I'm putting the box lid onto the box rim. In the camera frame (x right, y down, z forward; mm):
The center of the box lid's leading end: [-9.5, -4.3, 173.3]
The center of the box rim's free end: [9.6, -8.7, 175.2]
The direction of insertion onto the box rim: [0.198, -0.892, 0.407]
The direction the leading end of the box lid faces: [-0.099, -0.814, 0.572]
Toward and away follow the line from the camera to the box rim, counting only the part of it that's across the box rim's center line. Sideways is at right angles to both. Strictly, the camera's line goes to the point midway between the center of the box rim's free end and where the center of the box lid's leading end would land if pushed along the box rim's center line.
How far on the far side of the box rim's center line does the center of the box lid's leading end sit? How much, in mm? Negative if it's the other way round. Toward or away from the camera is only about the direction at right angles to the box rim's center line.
2
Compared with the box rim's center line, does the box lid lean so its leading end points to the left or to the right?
Left
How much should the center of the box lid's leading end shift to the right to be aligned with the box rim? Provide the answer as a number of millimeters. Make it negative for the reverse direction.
18
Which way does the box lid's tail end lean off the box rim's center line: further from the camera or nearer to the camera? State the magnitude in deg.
13° nearer
